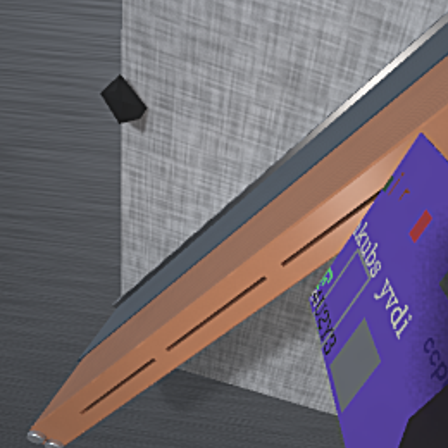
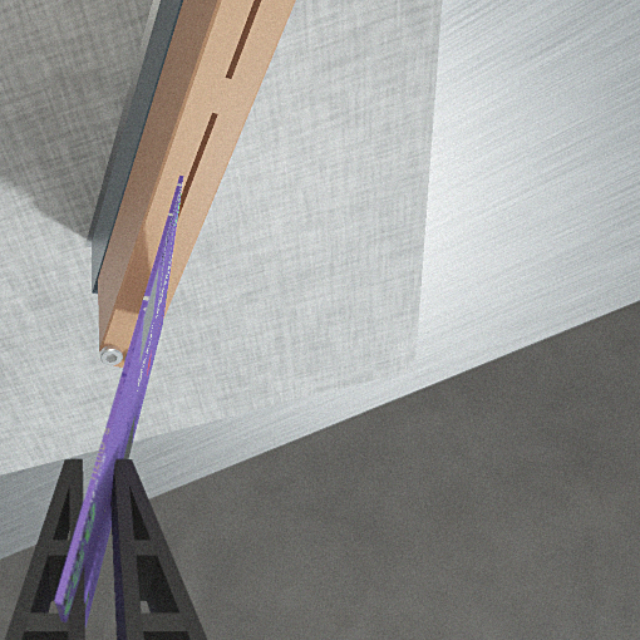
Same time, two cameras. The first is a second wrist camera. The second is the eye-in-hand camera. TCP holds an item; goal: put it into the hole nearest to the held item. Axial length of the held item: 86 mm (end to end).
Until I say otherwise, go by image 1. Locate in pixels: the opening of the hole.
(345, 218)

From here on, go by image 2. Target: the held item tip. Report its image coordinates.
(170, 261)

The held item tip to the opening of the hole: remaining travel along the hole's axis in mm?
8.5 mm

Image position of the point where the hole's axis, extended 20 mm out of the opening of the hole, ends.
(187, 258)

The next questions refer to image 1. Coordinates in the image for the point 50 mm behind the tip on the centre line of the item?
(431, 364)

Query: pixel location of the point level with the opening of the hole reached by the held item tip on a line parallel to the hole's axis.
(366, 202)

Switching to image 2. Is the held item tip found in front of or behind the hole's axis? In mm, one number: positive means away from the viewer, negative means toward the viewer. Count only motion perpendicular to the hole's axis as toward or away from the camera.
7.1

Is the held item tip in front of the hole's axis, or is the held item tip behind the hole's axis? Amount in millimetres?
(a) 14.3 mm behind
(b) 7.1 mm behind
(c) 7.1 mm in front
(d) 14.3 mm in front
b

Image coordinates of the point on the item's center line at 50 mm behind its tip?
(122, 437)

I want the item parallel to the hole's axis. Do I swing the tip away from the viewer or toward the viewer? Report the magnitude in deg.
away, 9 degrees

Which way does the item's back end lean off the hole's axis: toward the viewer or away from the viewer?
away

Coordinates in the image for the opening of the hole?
(175, 217)

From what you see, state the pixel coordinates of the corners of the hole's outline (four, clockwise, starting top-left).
(210, 116), (216, 117), (147, 298), (142, 297)

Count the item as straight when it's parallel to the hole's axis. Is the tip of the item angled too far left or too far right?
Too far right

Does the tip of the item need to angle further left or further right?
Further left

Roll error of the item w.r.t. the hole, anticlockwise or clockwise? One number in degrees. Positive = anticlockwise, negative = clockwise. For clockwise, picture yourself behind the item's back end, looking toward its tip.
13

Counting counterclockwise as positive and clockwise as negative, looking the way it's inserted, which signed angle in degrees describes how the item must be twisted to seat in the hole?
-13°

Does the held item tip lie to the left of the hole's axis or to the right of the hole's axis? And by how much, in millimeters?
left, 4.2 mm

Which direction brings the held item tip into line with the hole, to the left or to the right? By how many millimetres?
right, 4.2 mm

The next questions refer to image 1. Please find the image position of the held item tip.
(362, 220)

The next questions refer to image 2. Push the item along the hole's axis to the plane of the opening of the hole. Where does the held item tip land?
(166, 244)
